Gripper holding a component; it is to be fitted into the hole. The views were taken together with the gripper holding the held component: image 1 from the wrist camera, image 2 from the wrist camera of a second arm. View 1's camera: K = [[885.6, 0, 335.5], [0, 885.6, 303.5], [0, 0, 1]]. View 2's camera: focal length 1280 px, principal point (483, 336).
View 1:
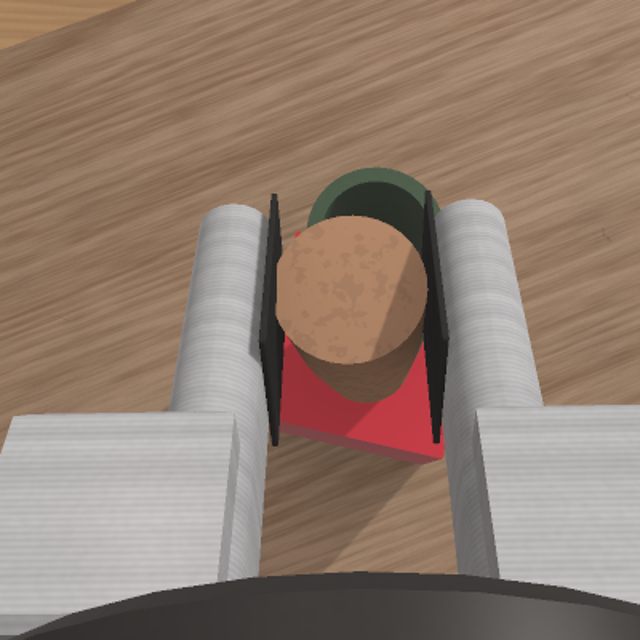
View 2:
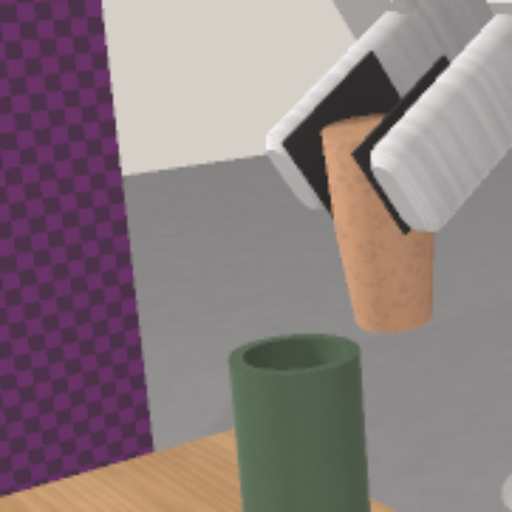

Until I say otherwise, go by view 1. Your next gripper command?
Tilt the component's top 4° right and 6° down in the image, pivoting on its leading end. Move the component 1.5 mm right and 18.9 mm up in the image. Then guide it straight in.
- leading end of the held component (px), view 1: (366, 359)
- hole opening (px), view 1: (375, 233)
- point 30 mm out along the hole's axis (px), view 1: (381, 159)
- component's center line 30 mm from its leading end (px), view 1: (350, 292)
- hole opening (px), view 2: (294, 353)
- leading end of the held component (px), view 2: (393, 317)
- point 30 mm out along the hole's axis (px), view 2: (279, 160)
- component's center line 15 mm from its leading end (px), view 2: (385, 230)
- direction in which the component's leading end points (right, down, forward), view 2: [0.06, 0.91, 0.41]
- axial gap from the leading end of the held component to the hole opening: 1.8 mm
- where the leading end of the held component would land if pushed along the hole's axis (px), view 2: (394, 328)
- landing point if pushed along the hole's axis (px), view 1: (366, 360)
